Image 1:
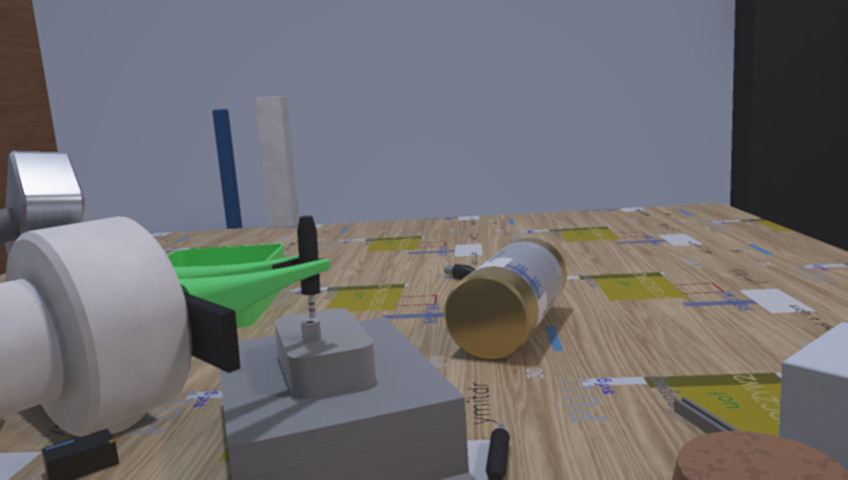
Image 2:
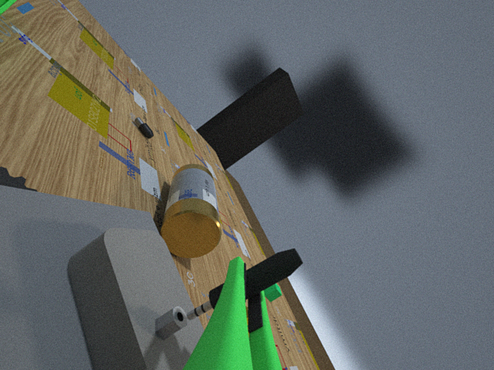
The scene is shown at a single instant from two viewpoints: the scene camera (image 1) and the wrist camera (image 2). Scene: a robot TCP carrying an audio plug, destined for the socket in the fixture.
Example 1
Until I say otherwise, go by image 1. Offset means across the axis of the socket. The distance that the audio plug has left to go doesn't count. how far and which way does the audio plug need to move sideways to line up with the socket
1.5 mm left
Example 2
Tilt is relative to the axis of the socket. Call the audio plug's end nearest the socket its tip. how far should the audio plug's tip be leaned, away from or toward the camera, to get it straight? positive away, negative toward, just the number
-3°
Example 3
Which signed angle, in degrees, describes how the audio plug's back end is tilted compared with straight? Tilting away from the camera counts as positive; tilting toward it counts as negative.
-3°
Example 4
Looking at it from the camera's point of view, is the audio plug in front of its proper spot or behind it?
front
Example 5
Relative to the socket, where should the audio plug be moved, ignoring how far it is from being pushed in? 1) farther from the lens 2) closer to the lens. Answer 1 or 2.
1
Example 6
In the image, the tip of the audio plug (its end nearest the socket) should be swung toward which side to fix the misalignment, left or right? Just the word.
right
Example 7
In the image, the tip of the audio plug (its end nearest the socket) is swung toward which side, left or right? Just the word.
left
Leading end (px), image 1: (312, 317)
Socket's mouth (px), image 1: (310, 322)
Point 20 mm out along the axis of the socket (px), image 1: (306, 285)
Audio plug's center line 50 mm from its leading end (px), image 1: (306, 225)
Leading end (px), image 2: (188, 316)
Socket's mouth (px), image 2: (180, 316)
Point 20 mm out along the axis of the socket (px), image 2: (217, 292)
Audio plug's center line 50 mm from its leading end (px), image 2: (289, 260)
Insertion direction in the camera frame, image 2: [-0.82, 0.57, 0.11]
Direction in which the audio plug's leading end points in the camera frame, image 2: [-0.85, 0.52, 0.11]
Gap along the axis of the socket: 2.8 mm
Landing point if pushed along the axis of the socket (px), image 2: (183, 320)
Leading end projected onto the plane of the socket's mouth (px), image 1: (313, 322)
